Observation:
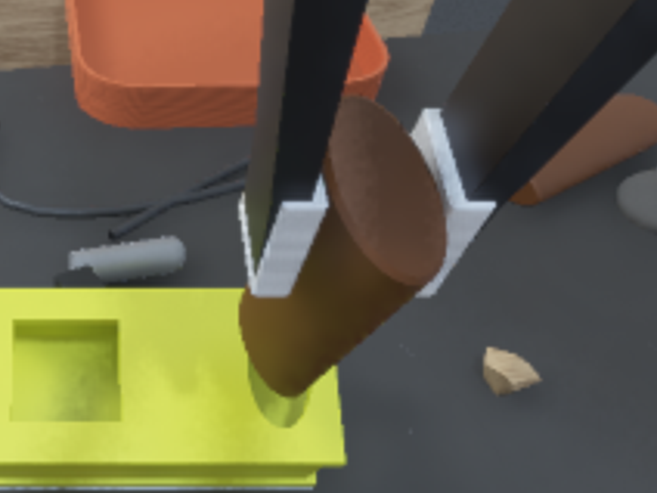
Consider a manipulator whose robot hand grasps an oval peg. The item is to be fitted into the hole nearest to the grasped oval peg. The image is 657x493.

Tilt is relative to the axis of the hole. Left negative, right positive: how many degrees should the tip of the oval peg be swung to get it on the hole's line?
-5°
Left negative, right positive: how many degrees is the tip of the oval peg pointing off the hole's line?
5°
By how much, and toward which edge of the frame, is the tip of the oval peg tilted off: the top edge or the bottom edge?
8° toward the top edge
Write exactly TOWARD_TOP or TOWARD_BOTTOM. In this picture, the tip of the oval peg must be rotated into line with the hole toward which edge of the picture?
TOWARD_BOTTOM
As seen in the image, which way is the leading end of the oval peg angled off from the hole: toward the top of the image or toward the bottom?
top
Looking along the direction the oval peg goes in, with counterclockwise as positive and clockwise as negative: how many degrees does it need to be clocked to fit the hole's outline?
-18°
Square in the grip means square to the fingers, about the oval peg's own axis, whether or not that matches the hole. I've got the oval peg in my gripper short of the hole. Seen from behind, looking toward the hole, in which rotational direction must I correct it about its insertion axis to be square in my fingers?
Clockwise
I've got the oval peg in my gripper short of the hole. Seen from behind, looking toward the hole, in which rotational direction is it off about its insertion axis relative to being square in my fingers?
Counter-clockwise
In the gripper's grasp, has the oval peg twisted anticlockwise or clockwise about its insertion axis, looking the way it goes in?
Anticlockwise
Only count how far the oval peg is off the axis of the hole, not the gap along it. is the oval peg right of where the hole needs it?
no
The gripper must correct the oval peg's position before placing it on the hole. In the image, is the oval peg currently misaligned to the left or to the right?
To the left
